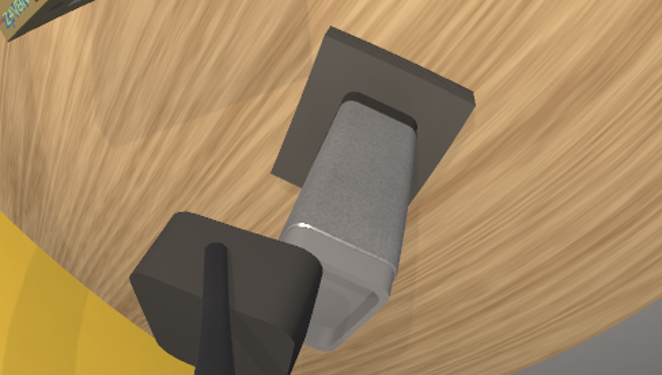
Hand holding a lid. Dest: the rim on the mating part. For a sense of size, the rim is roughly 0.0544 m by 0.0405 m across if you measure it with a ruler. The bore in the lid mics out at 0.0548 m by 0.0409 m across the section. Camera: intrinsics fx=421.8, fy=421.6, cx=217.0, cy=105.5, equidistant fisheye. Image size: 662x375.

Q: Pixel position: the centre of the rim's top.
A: (310, 307)
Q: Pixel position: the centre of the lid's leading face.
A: (244, 285)
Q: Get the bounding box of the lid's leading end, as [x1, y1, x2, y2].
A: [167, 203, 327, 344]
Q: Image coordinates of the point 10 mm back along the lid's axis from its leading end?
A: (231, 311)
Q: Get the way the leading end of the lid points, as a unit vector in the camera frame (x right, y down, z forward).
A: [0.43, -0.54, 0.72]
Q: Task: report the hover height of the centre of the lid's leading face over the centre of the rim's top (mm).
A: 13.3
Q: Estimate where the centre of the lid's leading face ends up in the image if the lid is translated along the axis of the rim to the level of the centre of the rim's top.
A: (260, 256)
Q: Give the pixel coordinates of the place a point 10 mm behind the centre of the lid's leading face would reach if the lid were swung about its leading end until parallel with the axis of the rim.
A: (231, 310)
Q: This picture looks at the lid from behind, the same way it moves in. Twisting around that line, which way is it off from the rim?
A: Counterclockwise.
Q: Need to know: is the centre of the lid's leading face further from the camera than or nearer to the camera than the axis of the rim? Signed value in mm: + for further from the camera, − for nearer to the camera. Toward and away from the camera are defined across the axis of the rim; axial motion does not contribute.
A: -18.1
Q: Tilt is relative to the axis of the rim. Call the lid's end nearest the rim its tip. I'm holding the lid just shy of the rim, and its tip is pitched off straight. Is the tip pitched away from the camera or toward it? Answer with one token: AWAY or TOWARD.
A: TOWARD
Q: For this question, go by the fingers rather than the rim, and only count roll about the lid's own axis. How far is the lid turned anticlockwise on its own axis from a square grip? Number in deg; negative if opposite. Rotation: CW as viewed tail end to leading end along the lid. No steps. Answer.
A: 0
